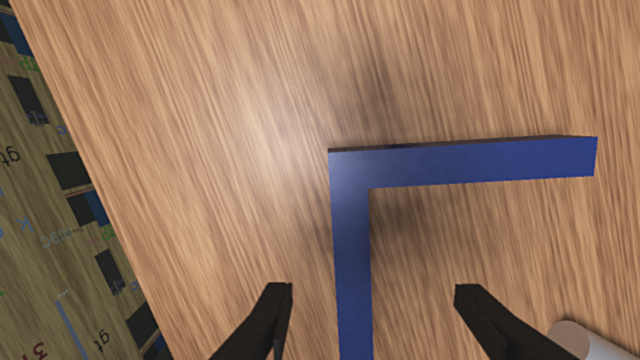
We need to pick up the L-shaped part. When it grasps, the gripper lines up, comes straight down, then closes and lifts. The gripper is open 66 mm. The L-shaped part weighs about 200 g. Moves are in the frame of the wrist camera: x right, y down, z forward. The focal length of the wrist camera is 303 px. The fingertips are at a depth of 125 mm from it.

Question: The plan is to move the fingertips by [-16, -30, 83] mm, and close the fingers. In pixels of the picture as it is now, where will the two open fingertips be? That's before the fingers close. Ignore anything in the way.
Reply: [279, 205] and [376, 205]

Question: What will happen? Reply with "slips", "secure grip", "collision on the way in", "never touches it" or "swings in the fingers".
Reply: secure grip

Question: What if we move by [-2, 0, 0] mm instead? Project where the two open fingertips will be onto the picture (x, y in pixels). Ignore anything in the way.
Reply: [287, 293] and [448, 294]

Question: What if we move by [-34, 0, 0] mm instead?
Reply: [211, 293] and [371, 294]

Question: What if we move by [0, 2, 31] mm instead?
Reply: [298, 274] and [427, 275]

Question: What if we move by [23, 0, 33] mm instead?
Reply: [341, 269] and [468, 270]

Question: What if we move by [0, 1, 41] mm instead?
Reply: [299, 266] and [420, 267]

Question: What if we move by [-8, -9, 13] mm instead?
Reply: [278, 262] and [424, 263]

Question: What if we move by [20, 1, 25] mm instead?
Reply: [337, 276] and [472, 277]

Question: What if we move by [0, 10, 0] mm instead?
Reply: [292, 318] and [453, 319]
